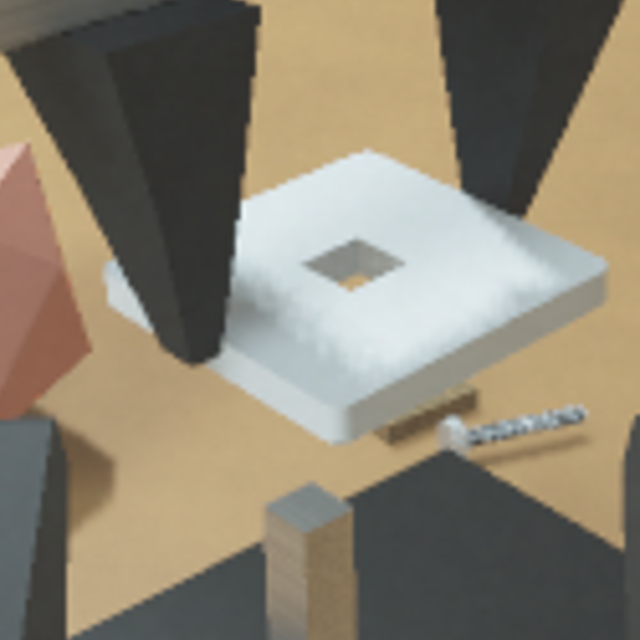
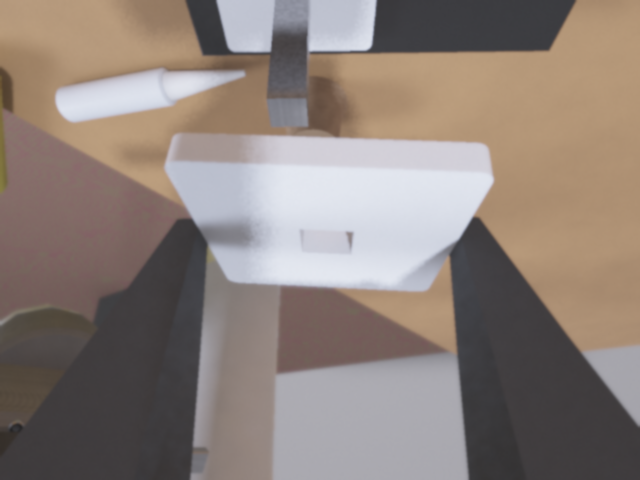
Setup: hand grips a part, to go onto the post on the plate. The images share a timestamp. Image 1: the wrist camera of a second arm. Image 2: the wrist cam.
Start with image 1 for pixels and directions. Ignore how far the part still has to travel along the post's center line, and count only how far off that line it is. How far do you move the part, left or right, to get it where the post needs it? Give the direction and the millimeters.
6.0 mm left

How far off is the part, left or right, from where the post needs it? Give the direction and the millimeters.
6.0 mm right

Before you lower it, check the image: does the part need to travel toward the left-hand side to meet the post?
Yes

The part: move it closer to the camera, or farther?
Closer

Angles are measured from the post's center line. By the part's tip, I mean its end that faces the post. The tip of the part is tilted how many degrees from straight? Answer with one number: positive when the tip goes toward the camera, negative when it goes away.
-3°

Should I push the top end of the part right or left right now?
Right

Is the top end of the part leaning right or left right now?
Left

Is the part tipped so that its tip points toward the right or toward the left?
Its tip points toward the right.
